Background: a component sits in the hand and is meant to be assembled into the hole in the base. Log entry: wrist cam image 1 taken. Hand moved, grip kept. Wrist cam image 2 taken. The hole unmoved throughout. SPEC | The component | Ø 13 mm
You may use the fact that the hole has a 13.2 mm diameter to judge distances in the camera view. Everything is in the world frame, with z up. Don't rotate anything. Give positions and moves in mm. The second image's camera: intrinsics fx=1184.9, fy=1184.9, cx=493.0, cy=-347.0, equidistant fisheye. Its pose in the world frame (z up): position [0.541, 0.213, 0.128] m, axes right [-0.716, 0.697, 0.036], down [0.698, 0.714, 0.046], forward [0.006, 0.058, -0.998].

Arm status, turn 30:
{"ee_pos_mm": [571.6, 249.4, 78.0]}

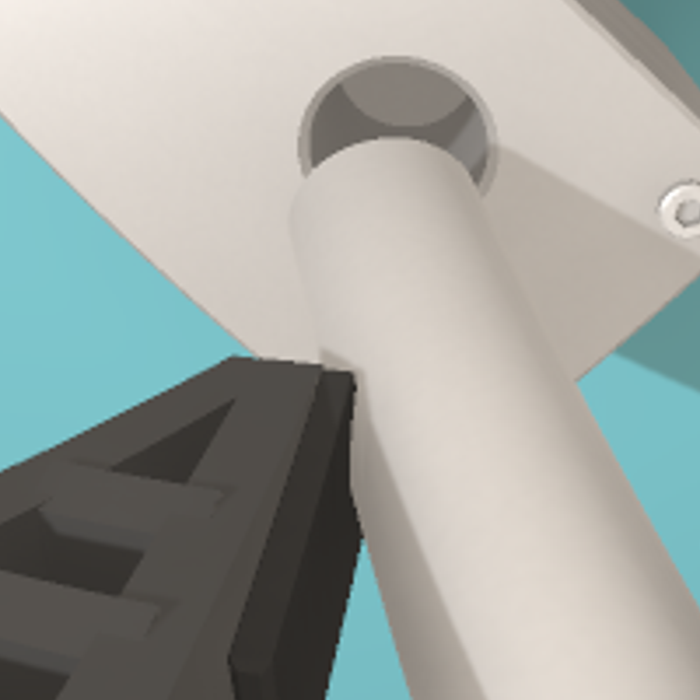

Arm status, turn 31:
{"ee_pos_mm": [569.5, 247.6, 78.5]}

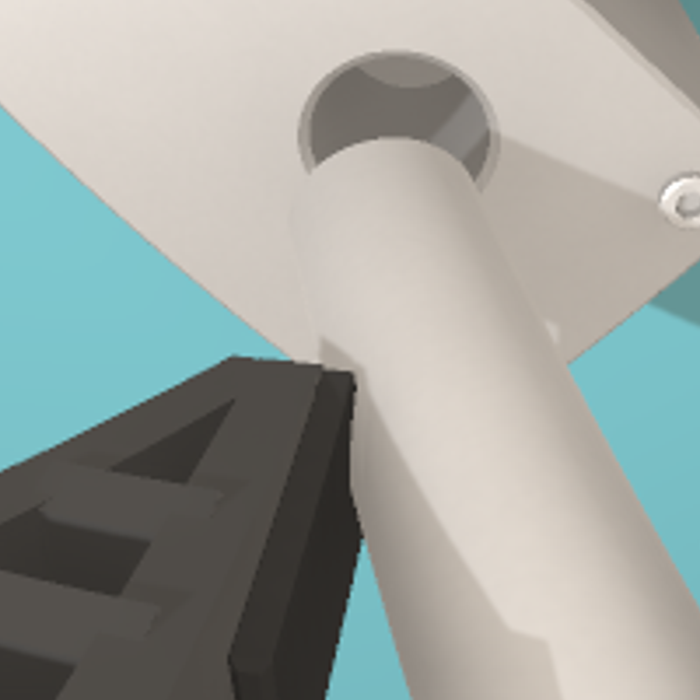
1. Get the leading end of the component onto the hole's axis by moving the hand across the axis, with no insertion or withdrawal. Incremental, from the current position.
[-2.2, -0.8, 0.0]
